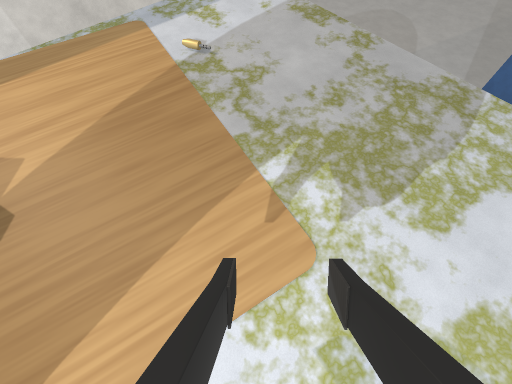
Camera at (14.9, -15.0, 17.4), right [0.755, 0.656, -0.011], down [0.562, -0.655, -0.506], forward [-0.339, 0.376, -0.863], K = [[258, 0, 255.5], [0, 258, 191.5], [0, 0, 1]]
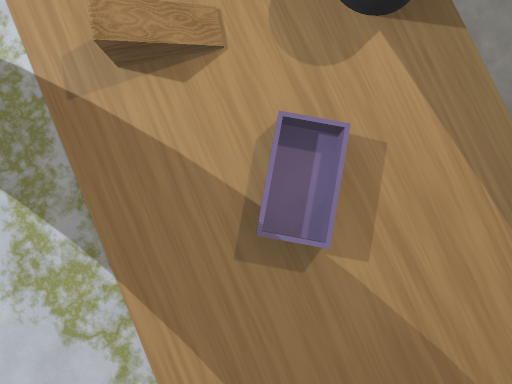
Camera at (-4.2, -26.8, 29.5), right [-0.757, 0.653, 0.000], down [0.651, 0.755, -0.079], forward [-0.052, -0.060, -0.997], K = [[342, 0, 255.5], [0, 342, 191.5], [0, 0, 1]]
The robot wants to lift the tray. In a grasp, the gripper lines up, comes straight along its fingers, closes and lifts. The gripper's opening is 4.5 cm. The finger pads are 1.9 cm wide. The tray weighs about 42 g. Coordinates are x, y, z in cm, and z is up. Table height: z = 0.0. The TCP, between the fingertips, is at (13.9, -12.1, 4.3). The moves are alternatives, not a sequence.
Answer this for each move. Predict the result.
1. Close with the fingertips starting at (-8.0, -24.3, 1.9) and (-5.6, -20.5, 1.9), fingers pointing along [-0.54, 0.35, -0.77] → It's held firmly, and lifts cleanly.
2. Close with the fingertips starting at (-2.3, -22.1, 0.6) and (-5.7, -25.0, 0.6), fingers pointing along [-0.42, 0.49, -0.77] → A finger hits the tray on the way in.
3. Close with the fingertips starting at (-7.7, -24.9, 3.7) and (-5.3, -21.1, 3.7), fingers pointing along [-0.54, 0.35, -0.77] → The fingers miss it, and close on air.
